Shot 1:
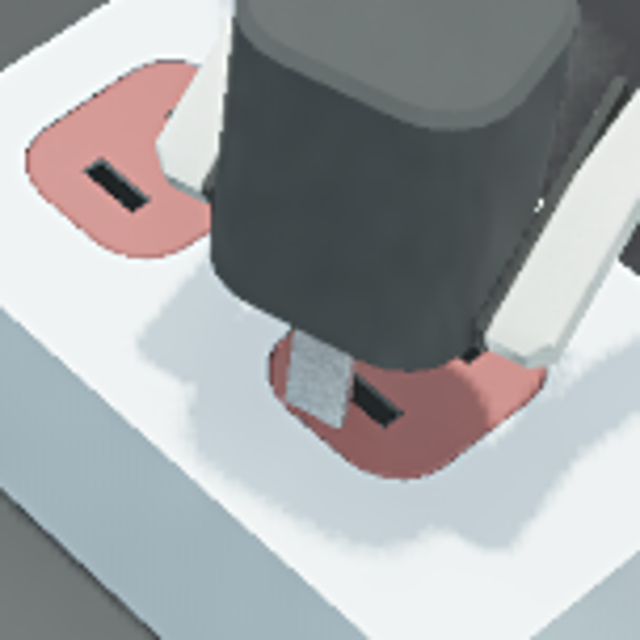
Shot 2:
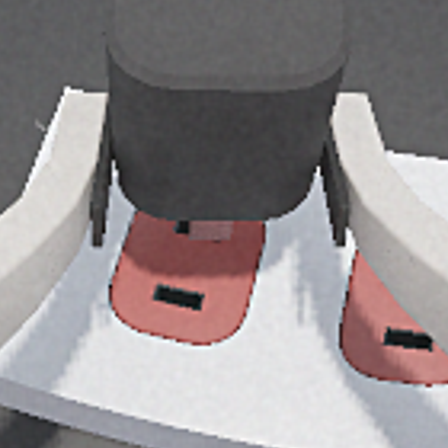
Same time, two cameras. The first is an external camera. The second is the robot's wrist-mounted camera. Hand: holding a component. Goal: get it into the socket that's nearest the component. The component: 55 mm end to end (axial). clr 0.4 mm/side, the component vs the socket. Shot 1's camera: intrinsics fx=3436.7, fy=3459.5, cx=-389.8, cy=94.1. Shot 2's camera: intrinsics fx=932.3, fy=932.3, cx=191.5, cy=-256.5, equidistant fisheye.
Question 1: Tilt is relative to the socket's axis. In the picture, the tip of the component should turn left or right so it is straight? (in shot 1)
left
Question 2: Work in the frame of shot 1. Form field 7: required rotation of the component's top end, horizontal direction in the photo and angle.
Right, 3°
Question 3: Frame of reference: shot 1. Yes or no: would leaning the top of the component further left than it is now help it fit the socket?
no
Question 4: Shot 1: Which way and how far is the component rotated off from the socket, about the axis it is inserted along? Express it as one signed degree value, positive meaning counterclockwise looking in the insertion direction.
+14°
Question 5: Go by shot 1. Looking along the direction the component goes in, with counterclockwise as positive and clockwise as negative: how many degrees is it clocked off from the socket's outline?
14°
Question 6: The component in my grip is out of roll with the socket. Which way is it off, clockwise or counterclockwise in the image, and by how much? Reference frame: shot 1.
Counterclockwise, by 14°.
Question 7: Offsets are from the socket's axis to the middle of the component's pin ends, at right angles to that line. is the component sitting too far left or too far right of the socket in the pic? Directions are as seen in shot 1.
too far left
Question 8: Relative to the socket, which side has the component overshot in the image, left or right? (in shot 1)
Left
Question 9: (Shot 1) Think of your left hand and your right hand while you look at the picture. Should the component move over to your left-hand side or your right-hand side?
It should move over to the right-hand side.
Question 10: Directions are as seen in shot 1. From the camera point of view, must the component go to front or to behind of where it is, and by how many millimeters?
To behind, 7 mm
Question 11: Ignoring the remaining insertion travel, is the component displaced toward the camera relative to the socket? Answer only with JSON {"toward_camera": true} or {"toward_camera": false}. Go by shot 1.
{"toward_camera": true}
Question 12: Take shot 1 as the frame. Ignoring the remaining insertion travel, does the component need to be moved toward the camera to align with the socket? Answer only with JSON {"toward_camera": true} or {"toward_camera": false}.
{"toward_camera": false}
